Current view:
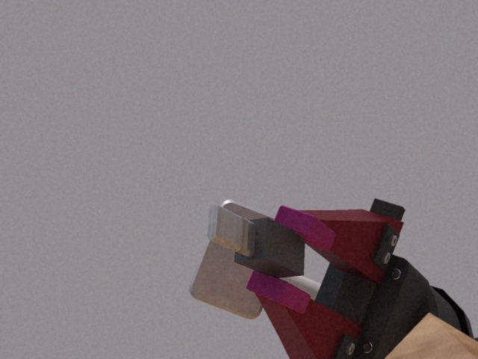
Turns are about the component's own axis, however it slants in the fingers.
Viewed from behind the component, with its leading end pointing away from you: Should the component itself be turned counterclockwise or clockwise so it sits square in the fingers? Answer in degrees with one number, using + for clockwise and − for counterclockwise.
-22
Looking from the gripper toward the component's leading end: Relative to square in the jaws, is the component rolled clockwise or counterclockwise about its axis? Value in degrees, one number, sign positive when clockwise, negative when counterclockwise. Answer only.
+22
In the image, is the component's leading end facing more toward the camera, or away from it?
toward
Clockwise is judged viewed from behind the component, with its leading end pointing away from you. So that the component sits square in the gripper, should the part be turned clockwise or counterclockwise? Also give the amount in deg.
counterclockwise, 22°
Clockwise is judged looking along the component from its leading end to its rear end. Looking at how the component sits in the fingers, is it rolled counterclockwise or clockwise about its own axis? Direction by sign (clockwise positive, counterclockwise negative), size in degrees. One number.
-22
